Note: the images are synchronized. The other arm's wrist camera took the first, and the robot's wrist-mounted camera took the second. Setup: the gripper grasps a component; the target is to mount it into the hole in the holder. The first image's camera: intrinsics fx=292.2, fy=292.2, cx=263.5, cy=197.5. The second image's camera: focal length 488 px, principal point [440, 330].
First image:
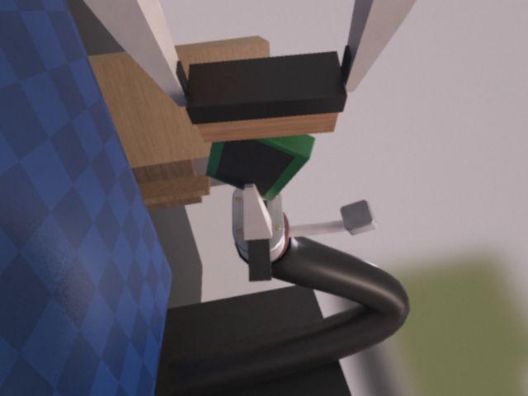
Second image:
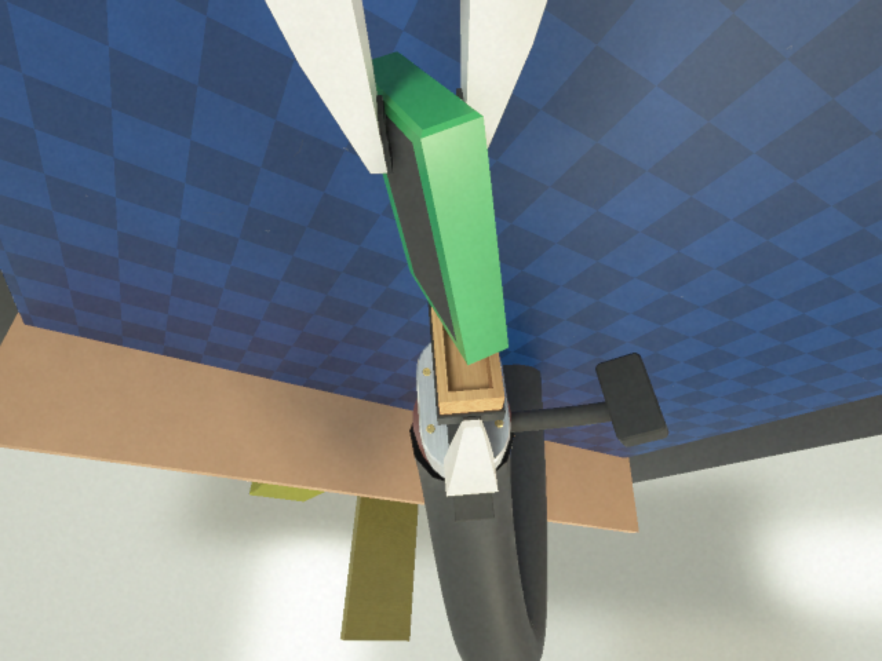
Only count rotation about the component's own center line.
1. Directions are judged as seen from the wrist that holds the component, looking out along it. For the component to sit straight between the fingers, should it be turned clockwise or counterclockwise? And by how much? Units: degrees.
19° clockwise
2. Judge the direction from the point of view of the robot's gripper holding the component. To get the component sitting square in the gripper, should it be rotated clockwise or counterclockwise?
clockwise
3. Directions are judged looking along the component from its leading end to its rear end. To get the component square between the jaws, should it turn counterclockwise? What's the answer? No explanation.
yes
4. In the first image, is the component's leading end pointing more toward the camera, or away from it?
toward
